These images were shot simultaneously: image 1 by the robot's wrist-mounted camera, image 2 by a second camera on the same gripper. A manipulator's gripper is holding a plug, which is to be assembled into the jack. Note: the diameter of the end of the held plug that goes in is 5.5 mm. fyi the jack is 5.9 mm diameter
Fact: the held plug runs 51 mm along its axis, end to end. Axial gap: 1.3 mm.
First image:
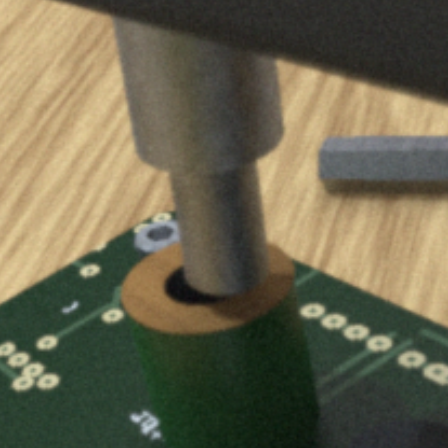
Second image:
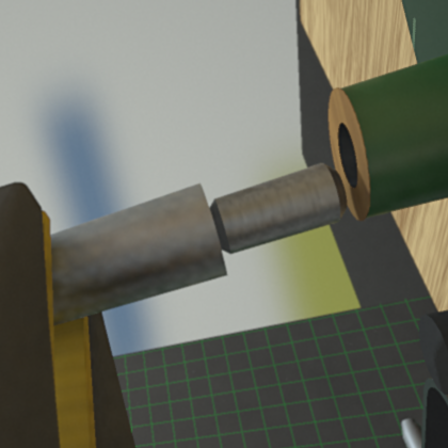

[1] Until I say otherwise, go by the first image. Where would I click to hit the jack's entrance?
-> (206, 281)

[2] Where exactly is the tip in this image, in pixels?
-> (228, 280)

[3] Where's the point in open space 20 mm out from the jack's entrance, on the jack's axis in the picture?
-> (143, 19)

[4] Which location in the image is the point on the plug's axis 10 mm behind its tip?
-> (210, 151)

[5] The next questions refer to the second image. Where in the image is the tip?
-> (339, 189)

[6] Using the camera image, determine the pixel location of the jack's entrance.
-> (348, 155)

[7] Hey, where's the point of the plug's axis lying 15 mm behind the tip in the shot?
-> (171, 242)

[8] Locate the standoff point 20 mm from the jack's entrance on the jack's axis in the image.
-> (127, 218)

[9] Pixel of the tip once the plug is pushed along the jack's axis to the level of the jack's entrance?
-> (355, 185)

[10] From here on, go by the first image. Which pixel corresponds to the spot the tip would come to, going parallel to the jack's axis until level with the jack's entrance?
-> (232, 295)

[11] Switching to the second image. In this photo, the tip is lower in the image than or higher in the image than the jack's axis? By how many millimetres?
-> 2.7 mm lower

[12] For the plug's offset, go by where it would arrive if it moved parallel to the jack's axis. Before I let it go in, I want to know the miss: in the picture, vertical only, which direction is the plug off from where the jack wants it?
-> Down

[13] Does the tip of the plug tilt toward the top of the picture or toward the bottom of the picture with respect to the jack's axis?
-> Up

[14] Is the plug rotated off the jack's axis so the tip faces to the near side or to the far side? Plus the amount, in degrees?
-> 3° to the far side
